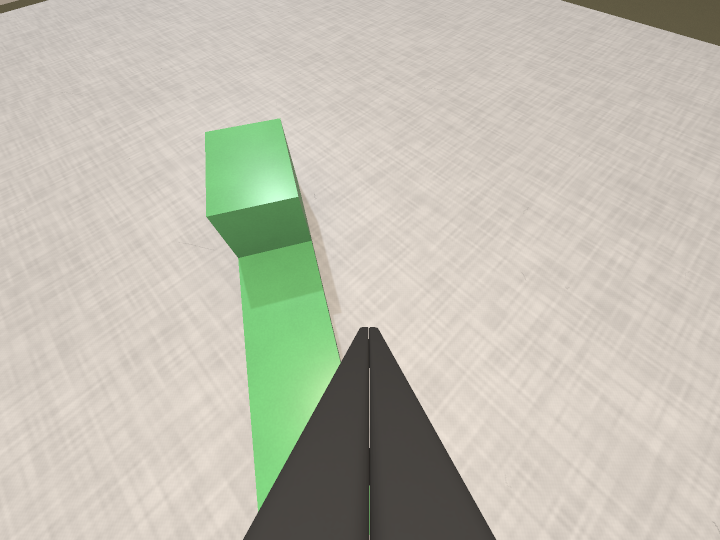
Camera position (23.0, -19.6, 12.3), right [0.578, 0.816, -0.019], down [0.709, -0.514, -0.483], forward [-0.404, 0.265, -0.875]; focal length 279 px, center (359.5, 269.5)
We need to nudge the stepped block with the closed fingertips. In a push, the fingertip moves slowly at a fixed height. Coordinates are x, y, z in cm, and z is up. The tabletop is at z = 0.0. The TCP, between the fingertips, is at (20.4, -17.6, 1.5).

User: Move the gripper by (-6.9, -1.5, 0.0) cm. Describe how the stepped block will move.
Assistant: It slides along with almost no turn.
